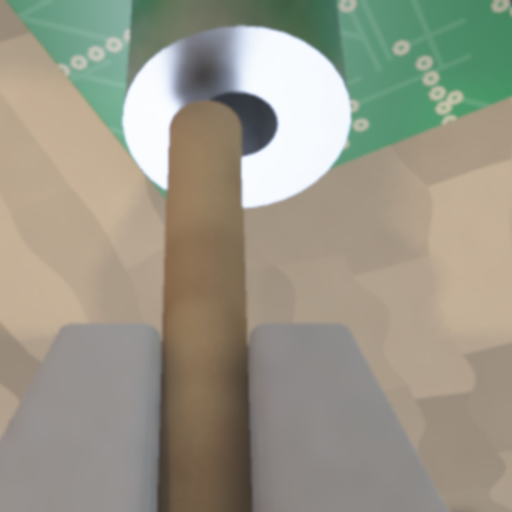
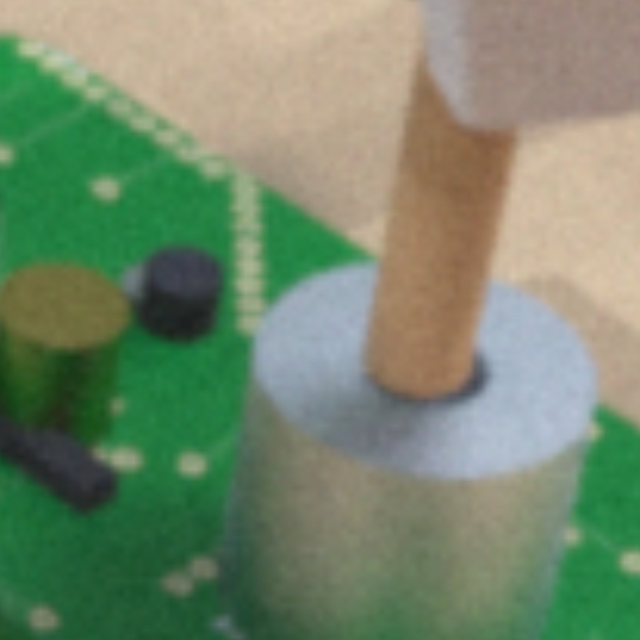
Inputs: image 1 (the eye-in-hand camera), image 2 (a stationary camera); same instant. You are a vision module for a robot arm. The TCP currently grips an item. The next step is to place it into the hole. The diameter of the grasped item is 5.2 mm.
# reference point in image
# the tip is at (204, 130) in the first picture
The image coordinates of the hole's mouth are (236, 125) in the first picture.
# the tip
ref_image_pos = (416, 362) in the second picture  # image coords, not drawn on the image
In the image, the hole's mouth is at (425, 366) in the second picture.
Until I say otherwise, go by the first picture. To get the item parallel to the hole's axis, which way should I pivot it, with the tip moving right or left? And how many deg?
0°
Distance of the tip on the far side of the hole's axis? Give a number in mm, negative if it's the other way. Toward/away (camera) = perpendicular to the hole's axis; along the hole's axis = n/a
-1.7
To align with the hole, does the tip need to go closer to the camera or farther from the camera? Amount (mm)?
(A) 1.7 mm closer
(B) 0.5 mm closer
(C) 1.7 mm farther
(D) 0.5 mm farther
C
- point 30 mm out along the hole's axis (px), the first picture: (246, 484)
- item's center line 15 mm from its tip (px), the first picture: (204, 293)
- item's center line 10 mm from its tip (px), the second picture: (448, 197)
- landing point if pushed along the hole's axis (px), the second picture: (408, 400)
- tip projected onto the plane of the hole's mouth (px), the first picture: (204, 107)
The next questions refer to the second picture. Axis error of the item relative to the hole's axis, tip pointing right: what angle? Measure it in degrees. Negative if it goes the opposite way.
0
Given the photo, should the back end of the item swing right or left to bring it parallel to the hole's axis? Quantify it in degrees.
0°
